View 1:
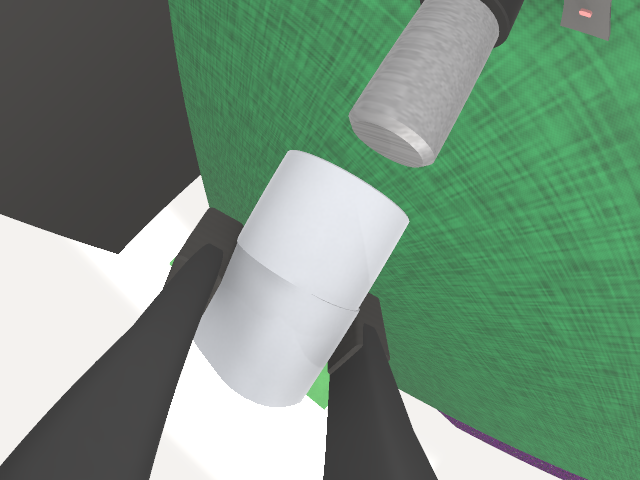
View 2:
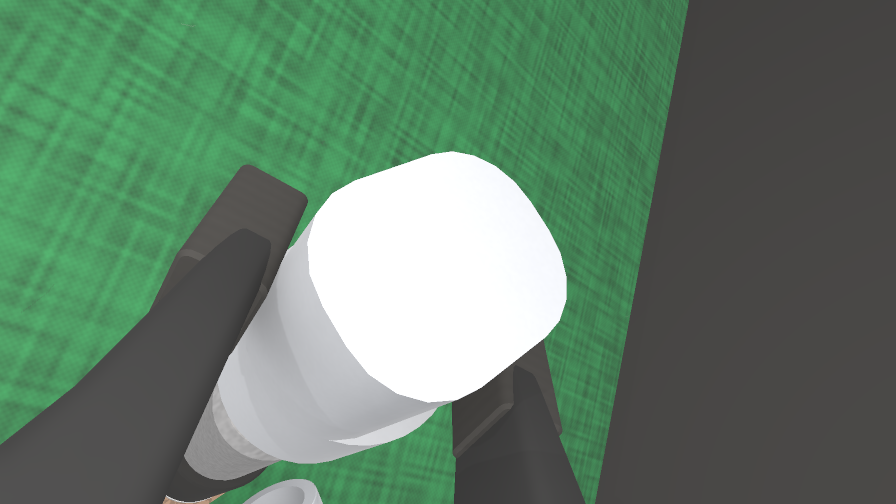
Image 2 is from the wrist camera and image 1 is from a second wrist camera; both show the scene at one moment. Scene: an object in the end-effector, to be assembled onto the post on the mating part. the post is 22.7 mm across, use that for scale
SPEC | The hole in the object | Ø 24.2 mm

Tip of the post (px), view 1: (386, 145)

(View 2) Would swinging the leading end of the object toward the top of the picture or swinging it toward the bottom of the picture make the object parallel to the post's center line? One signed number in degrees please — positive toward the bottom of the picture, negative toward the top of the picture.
0
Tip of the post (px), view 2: (276, 397)

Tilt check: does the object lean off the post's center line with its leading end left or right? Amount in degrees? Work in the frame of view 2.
0 degrees
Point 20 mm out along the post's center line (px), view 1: (343, 218)
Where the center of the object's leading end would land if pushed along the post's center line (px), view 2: (292, 383)
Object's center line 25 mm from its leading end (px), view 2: (366, 327)
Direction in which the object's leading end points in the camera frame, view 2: [-0.50, 0.40, 0.77]
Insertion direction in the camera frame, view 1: [0.50, -0.86, -0.06]
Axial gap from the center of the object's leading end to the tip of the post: 13 mm
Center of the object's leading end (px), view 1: (348, 186)

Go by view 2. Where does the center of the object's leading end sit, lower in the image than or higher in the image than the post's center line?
Higher
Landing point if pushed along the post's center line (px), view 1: (374, 142)
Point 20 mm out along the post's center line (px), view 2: (308, 373)

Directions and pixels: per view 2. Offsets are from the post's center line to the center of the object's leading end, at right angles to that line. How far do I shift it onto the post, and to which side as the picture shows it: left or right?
3 mm to the left
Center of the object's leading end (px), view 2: (312, 368)
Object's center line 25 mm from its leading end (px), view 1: (295, 278)
